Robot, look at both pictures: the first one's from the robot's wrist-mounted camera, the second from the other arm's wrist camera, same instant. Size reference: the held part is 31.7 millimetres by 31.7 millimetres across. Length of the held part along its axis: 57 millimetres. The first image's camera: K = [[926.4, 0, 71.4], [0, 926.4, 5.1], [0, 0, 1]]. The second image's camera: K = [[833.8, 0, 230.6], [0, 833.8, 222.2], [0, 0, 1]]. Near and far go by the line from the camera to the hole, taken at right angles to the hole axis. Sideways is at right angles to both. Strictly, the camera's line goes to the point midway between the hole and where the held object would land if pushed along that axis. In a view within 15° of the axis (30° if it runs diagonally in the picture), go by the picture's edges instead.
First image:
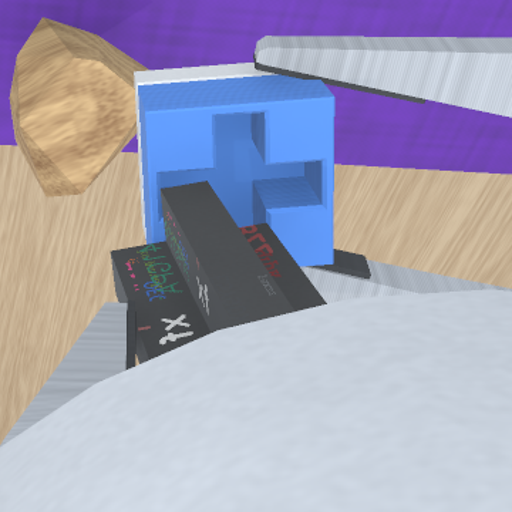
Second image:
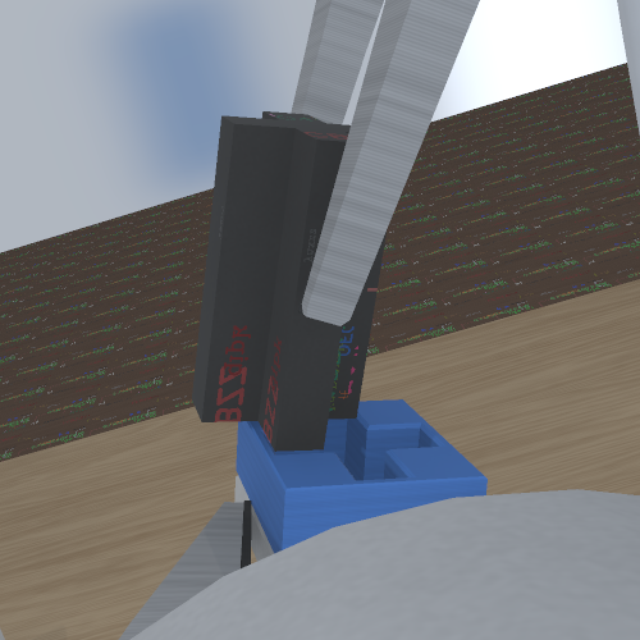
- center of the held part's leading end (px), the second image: [274, 408]
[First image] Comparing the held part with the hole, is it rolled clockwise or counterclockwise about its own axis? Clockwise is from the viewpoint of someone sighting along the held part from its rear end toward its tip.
counterclockwise
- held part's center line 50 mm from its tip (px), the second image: [306, 163]
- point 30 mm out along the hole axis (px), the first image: [280, 276]
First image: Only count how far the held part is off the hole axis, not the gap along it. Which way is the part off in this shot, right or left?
It's off to the left.
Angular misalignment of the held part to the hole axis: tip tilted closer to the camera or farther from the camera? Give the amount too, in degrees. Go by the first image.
farther, 1°
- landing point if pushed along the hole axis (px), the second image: [273, 418]
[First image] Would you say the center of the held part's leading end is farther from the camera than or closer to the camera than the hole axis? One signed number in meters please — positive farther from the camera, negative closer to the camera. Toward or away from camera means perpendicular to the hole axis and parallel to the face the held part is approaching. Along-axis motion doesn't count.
+0.0092
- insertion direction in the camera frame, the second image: [-0.04, 0.99, 0.16]
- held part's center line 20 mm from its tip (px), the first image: [220, 312]
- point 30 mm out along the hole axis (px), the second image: [363, 284]
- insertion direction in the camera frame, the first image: [-0.03, -0.28, 0.96]
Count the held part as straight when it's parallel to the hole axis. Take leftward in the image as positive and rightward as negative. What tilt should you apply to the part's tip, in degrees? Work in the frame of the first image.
-6°
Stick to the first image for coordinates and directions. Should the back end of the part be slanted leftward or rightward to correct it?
It should be slanted leftward.
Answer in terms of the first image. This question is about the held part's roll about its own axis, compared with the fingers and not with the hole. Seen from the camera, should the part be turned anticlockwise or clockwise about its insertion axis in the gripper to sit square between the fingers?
Clockwise
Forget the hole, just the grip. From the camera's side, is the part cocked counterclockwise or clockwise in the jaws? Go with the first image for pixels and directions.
counterclockwise
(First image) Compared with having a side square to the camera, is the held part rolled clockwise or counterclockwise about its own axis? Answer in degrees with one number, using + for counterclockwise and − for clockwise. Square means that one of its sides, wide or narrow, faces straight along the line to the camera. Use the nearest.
-20
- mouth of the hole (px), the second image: [352, 438]
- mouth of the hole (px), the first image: [242, 191]
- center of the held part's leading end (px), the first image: [191, 258]
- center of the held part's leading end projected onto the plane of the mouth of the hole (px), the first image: [189, 252]
